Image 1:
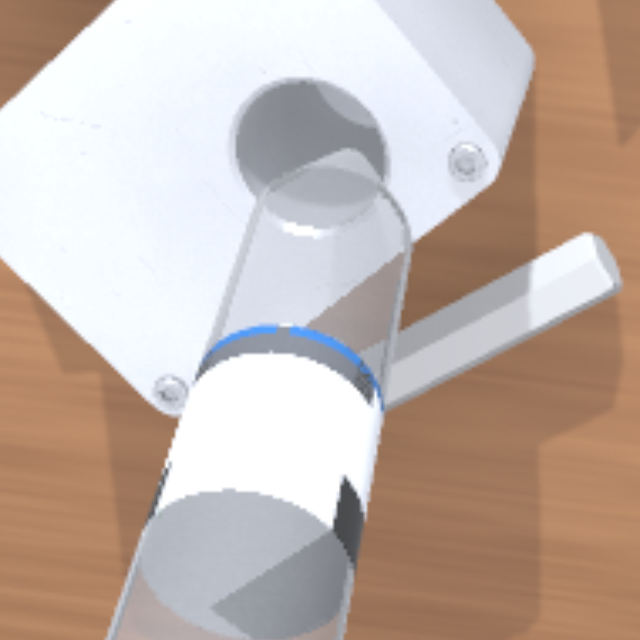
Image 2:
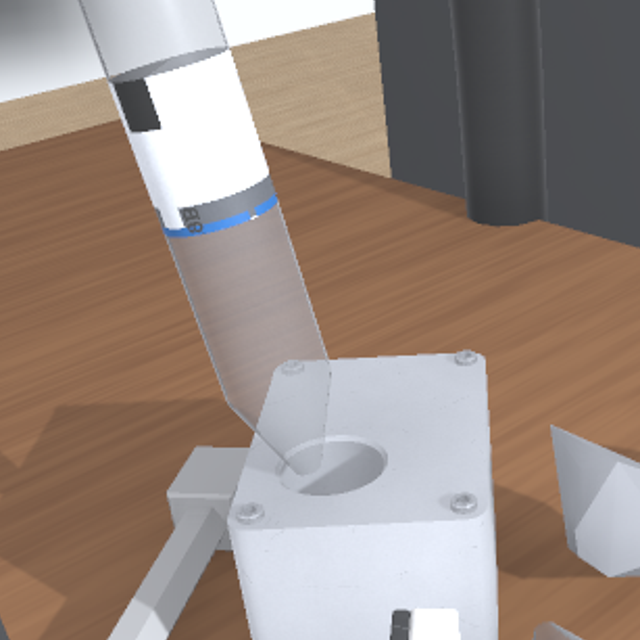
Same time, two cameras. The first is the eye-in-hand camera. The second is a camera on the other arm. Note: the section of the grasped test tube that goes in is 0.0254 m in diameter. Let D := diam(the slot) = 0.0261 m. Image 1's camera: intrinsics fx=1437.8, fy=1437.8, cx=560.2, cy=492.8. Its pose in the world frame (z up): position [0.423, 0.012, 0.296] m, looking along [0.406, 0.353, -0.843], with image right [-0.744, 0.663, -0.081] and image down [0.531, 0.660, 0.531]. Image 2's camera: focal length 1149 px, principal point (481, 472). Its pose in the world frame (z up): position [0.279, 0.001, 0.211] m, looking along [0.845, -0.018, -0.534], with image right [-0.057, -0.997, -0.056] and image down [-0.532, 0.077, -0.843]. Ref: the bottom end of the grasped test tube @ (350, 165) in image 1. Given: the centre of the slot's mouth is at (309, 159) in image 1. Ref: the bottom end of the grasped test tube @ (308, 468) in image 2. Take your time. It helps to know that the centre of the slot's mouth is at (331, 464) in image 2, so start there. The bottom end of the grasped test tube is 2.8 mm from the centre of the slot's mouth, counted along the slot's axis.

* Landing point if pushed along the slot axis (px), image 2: (309, 478)
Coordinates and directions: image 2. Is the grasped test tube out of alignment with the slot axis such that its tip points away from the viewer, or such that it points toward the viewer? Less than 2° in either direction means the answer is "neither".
Toward
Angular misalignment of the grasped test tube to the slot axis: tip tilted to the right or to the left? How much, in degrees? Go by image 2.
9° right
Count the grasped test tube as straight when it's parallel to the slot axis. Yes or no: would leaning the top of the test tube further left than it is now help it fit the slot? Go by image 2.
no
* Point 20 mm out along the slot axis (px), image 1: (280, 201)
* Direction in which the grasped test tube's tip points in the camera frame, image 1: [0.02, -0.67, 0.74]
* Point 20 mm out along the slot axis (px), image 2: (321, 393)
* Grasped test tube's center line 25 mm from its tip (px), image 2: (276, 376)
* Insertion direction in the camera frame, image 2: [0.06, 0.84, 0.53]
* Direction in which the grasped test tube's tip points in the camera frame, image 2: [0.22, 0.85, 0.47]
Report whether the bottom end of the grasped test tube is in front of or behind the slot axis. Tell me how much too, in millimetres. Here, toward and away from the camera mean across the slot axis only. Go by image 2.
5.0 mm in front
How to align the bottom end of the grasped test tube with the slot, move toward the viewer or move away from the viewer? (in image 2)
Away
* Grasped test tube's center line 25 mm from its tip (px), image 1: (329, 245)
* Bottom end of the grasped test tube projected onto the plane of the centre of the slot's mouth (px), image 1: (353, 160)
